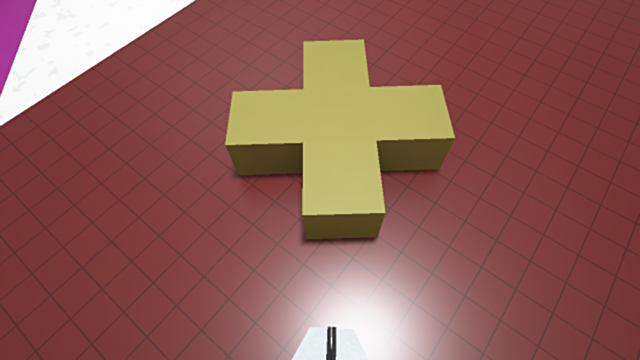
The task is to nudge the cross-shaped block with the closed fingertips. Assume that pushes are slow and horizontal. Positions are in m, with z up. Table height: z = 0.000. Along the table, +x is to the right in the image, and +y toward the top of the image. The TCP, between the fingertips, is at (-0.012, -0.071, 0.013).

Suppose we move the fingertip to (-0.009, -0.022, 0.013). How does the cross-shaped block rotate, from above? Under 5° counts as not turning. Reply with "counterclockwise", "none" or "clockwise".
none
